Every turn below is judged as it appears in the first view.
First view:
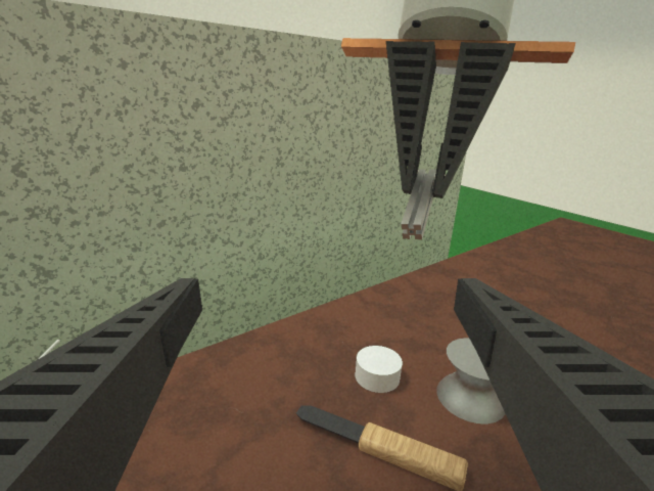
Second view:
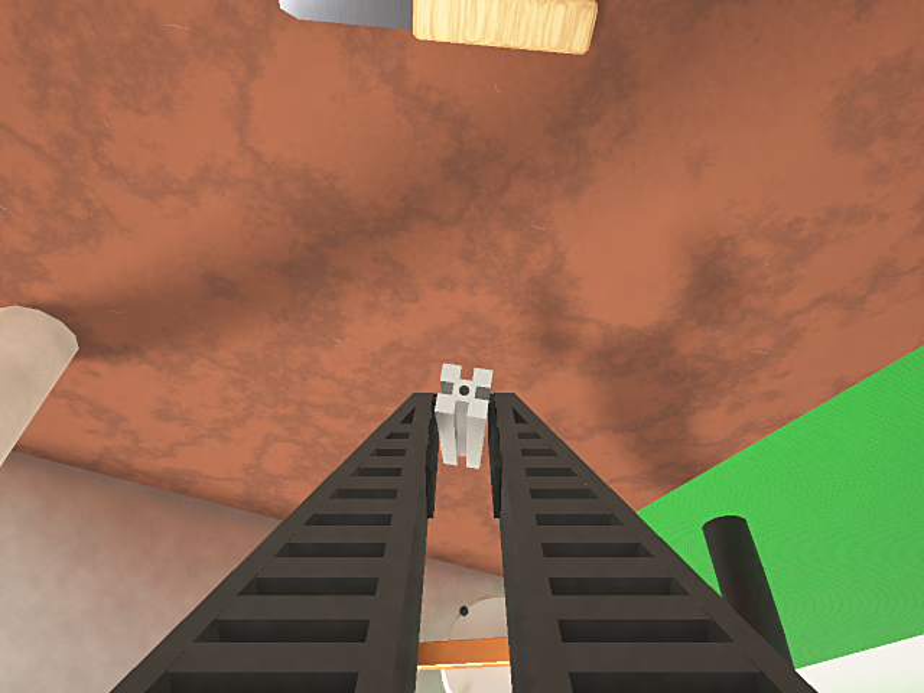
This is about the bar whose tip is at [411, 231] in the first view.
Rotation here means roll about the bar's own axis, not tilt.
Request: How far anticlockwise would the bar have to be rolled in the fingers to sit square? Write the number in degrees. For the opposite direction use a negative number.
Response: -9

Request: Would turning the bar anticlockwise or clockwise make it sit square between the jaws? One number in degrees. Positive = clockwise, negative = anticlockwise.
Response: 9

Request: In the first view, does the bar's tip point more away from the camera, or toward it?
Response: Toward
